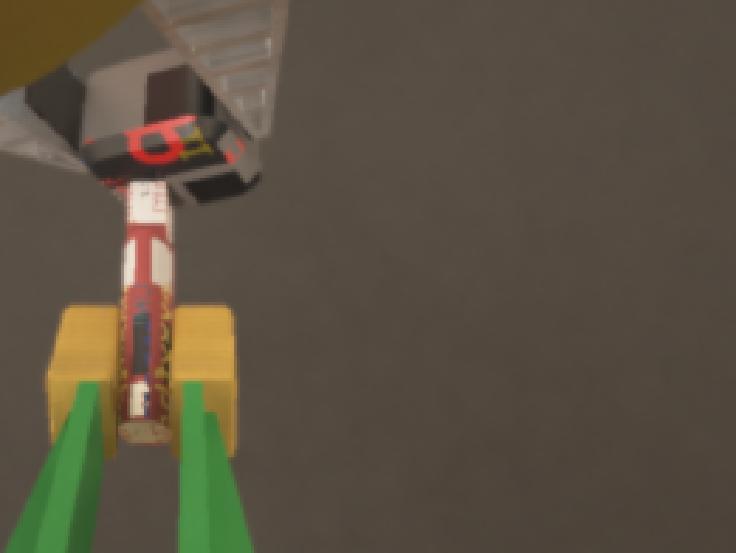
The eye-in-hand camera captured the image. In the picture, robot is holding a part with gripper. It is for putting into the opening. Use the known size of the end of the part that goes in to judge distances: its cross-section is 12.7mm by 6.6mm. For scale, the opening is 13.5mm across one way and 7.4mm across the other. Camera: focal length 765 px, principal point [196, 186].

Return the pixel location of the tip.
[150, 198]

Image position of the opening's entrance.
[153, 191]

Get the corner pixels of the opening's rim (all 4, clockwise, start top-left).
[116, 177], [154, 168], [187, 204], [151, 211]

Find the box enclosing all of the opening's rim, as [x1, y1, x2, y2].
[116, 168, 187, 211]

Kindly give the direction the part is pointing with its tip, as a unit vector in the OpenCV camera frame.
[-0.01, -0.87, 0.49]

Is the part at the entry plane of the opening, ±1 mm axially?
Yes

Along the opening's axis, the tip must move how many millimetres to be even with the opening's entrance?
0.4 mm

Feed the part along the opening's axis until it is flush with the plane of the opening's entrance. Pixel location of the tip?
[151, 196]

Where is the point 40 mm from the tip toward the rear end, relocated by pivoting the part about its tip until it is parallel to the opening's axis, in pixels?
[139, 419]

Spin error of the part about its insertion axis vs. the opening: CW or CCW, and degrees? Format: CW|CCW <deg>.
CW 21.5

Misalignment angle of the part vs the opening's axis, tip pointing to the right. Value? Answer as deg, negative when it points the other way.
-1.5

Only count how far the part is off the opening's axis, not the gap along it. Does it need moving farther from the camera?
No.

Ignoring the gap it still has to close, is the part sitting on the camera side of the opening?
No

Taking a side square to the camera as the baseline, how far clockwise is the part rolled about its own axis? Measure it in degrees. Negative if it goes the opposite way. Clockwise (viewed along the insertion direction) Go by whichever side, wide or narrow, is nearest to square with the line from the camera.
-6.2

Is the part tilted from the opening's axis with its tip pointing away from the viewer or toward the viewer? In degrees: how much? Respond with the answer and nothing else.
Toward, 1.8°

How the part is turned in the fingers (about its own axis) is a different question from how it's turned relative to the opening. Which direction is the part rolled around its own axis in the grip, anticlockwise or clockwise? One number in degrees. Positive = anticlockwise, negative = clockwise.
2.7
